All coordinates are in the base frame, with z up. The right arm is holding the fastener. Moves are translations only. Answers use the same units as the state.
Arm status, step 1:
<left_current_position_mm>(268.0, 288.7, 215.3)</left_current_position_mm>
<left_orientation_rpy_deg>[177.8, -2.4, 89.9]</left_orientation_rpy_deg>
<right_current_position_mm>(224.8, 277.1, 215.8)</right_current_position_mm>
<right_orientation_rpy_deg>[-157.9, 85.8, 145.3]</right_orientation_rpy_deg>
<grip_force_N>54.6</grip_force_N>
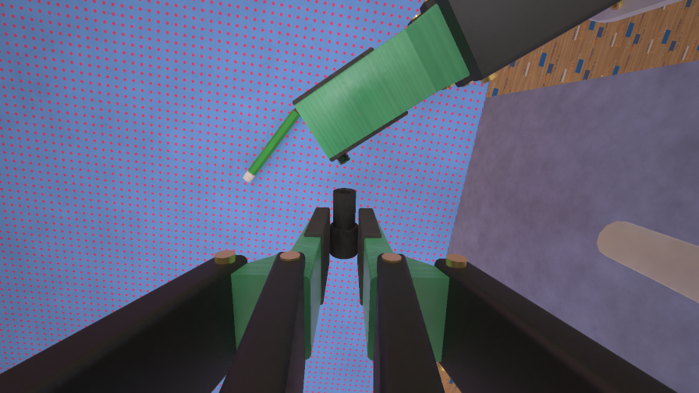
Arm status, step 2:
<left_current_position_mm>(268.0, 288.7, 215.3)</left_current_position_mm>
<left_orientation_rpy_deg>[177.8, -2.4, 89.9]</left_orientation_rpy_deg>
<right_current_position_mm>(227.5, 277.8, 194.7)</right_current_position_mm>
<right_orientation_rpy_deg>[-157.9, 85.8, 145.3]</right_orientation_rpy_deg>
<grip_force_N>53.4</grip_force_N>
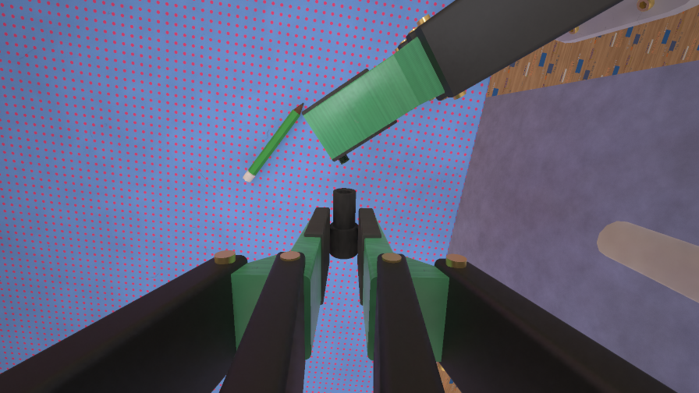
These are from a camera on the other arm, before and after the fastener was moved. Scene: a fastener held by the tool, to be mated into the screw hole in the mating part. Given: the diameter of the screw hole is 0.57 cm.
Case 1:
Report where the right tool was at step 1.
(224.8, 277.1, 215.8)
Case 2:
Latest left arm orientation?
[177.8, -2.4, 89.9]
